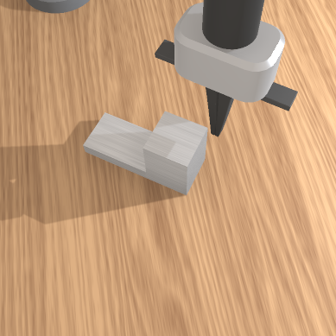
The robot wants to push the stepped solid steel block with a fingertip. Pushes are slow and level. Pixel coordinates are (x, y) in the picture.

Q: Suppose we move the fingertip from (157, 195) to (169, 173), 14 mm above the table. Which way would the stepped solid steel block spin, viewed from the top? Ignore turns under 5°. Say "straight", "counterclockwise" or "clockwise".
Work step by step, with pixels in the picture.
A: In the picture, it goes mostly up.
The center of mass is at (161, 151). Projected to the push's height, it's at (162, 156).
The push's line passes right of the center of mass.
Pushing up, right of the center of mass, turns it counterclockwise.
Answer: counterclockwise
